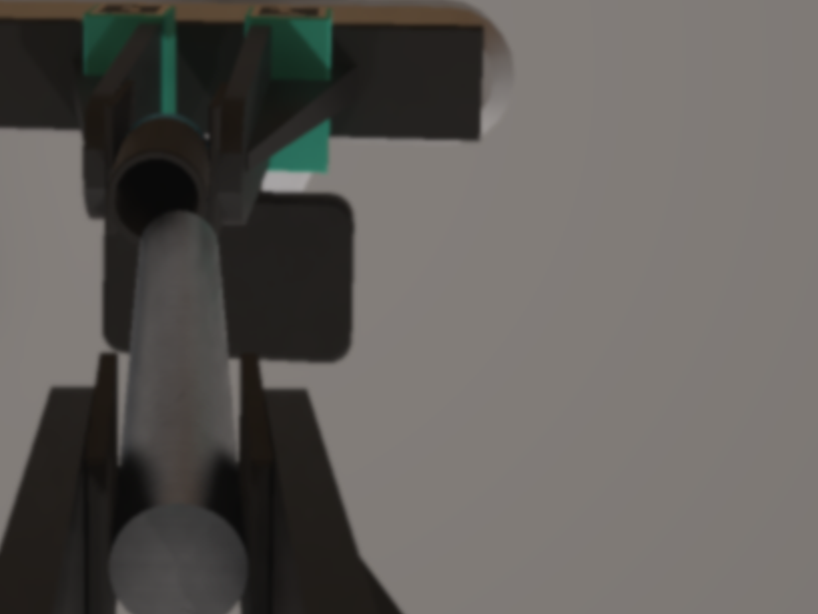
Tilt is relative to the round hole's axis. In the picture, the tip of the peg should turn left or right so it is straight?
right
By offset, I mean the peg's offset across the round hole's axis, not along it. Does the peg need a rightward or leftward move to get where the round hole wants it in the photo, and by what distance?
Leftward, 4.3 mm
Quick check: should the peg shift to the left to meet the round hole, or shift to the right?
It should shift to the left.
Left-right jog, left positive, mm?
4.3 mm
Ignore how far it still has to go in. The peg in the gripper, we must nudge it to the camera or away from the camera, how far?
To the camera, 3.3 mm.
